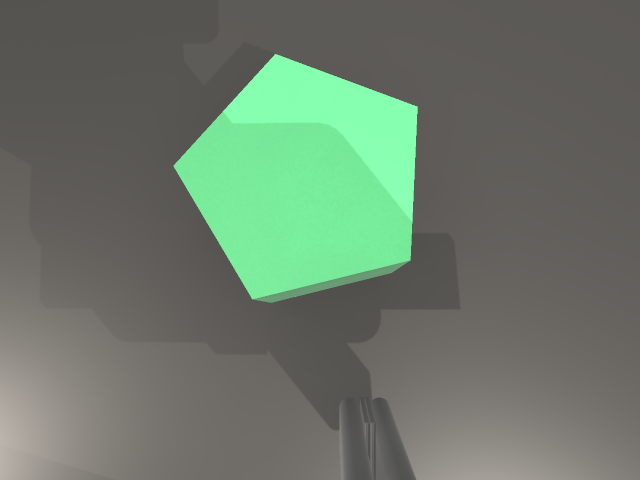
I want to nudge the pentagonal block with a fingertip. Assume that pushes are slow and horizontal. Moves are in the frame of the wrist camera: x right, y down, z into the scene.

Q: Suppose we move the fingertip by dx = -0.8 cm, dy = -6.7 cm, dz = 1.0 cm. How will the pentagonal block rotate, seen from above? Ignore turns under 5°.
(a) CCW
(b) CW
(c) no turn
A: a
